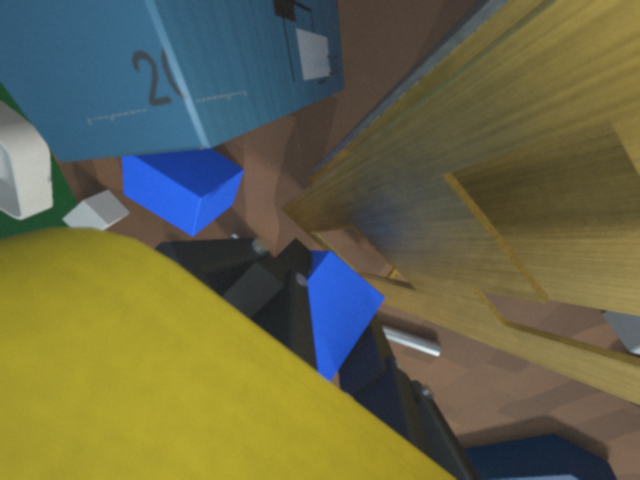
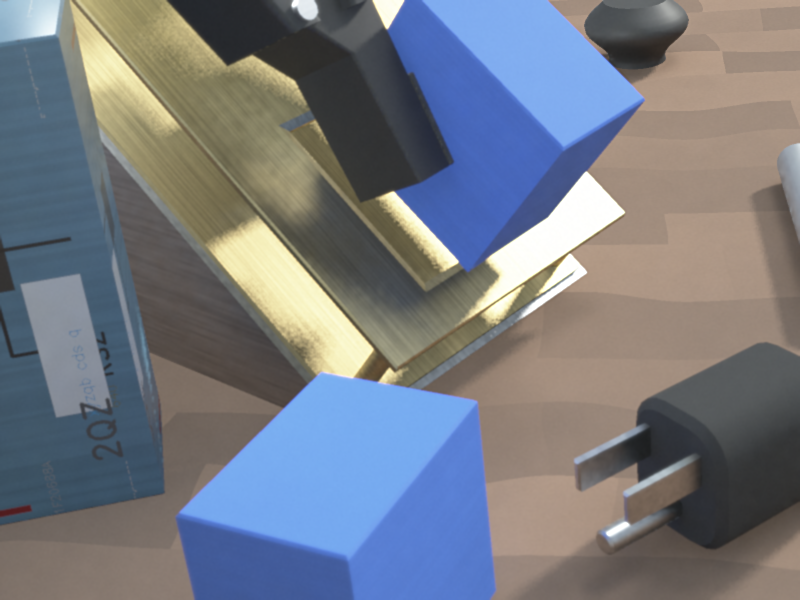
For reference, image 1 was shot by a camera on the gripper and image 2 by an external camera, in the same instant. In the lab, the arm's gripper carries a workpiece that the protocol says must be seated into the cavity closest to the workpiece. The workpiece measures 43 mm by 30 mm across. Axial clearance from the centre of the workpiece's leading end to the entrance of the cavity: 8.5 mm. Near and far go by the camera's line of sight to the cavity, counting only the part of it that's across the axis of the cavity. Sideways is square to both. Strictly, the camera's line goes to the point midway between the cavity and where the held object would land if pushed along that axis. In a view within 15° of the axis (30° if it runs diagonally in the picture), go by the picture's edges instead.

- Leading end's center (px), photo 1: (337, 269)
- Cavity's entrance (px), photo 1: (354, 256)
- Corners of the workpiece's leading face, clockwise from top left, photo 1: (303, 249), (331, 250), (384, 296), (342, 282)
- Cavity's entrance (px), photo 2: (406, 176)
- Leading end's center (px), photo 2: (441, 174)
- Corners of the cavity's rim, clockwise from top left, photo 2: (290, 128), (388, 82), (517, 223), (426, 281)
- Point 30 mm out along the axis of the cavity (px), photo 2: (462, 89)
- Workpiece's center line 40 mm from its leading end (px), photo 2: (529, 47)
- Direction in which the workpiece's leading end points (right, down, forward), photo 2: [-0.41, 0.55, 0.73]
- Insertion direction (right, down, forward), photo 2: [-0.38, 0.53, 0.75]
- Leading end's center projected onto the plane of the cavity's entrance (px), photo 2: (425, 197)
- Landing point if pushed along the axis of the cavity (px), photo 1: (348, 255)
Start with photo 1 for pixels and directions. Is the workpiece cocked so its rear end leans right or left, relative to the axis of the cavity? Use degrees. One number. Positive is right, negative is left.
2
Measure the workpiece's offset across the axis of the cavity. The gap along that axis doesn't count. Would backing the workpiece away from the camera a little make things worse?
Yes
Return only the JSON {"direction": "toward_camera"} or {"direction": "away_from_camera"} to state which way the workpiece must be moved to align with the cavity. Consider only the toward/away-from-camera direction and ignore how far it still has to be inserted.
{"direction": "toward_camera"}
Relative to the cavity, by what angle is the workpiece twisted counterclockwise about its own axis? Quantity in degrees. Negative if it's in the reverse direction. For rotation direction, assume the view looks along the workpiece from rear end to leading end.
1
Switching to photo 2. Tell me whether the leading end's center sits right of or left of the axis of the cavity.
Right
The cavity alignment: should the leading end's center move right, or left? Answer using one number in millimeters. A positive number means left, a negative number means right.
6.0
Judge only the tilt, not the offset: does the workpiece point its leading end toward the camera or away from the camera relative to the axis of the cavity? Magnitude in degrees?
Toward, 2°
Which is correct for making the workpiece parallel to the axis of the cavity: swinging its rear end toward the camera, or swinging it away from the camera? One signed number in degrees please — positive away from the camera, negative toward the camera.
-2
